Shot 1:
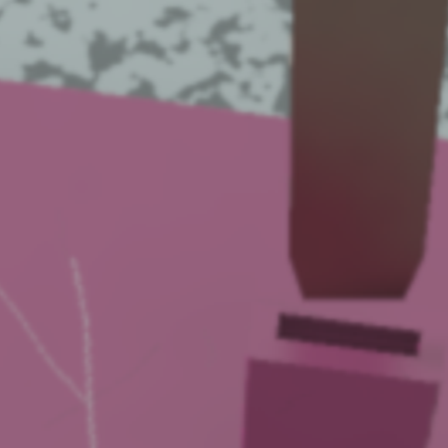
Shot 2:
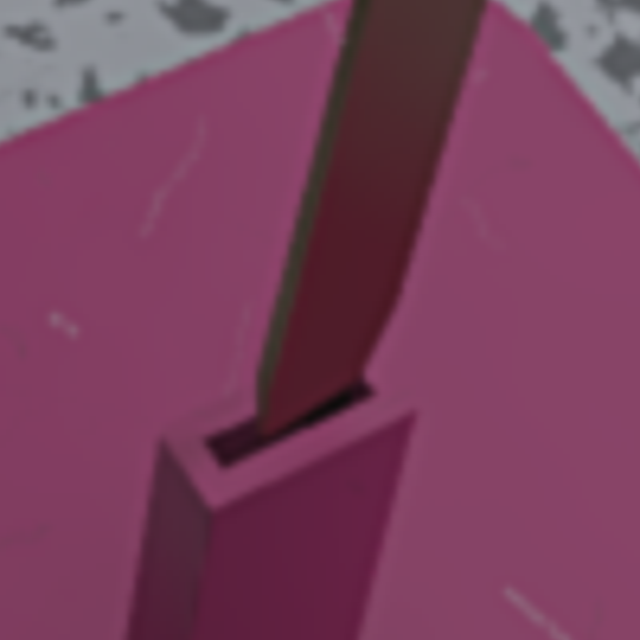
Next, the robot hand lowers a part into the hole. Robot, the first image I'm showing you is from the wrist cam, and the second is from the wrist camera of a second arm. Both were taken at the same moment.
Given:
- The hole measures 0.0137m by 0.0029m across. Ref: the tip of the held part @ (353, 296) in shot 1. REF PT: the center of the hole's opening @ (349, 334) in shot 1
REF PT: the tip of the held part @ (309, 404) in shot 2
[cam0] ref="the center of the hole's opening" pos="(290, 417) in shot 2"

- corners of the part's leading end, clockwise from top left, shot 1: (303, 294), (404, 292), (404, 299), (303, 301)
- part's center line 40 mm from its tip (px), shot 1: (369, 28)
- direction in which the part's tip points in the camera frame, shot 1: [-0.06, 0.62, 0.78]
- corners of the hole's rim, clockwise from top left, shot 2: (201, 440), (356, 365), (377, 395), (222, 470)
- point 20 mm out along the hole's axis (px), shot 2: (323, 260)
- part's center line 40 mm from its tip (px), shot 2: (406, 56)
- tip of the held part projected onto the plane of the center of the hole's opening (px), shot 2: (303, 434)
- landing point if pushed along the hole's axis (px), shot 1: (350, 319)
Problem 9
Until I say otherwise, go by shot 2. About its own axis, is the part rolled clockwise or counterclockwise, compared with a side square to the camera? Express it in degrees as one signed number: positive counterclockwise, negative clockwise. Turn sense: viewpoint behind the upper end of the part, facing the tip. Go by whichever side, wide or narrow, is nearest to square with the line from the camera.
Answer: -36
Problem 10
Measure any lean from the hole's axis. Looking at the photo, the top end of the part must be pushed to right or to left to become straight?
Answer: left
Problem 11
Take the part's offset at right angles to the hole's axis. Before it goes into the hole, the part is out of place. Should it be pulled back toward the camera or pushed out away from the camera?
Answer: Pushed out
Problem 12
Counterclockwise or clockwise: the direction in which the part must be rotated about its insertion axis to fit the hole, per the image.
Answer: clockwise
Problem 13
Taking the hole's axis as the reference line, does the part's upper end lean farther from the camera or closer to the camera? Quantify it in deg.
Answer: farther, 2 degrees
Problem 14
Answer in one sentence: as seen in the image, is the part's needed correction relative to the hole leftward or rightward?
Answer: Its needed correction is leftward.
